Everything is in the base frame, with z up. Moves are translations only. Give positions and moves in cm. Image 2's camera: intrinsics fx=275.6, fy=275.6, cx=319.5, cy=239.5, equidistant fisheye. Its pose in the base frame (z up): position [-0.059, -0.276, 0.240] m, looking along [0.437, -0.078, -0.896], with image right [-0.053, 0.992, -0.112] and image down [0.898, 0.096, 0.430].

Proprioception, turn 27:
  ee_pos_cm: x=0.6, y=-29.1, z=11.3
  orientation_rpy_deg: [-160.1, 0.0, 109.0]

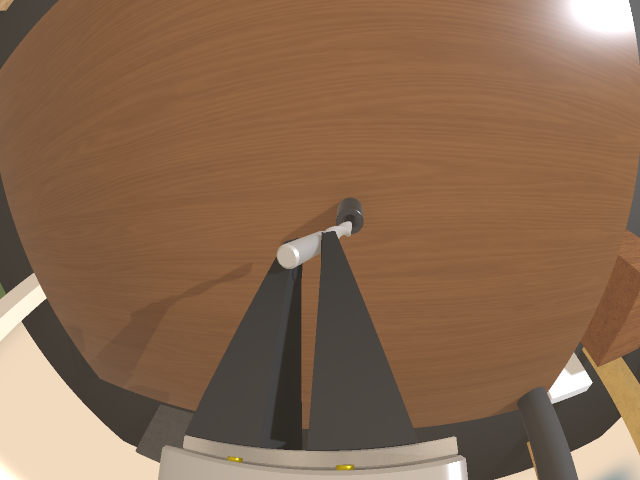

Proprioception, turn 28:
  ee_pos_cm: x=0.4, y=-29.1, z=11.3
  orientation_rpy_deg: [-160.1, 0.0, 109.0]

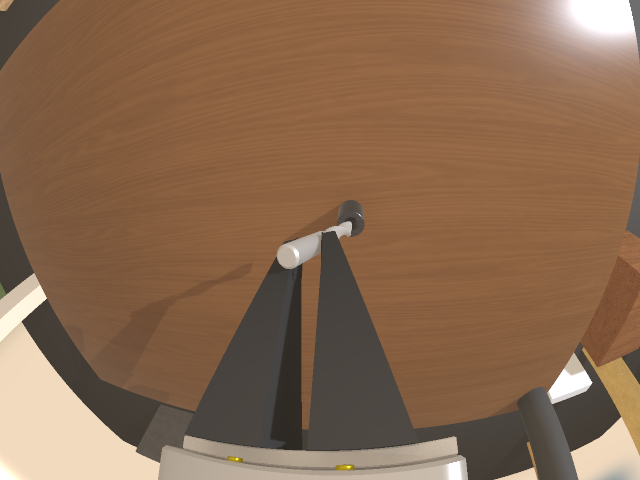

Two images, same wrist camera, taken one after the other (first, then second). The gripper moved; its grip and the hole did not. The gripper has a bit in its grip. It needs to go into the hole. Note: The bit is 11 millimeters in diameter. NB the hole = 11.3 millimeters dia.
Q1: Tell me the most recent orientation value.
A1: [-160.1, 0.0, 109.0]
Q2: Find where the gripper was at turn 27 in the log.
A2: x=0.6, y=-29.1, z=11.3
